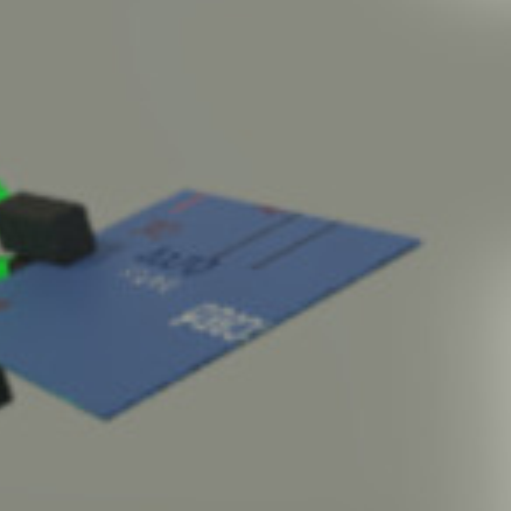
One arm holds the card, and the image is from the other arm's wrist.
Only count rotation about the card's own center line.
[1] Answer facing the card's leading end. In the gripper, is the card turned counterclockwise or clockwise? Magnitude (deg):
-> 2.3° counterclockwise
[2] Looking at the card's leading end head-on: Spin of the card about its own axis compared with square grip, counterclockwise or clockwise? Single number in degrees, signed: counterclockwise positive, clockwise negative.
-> 2.3
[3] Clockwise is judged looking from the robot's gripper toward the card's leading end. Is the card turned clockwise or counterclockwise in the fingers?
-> clockwise
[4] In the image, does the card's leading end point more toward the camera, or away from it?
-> toward
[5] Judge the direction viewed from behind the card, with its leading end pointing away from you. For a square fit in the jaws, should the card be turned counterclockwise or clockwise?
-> counterclockwise
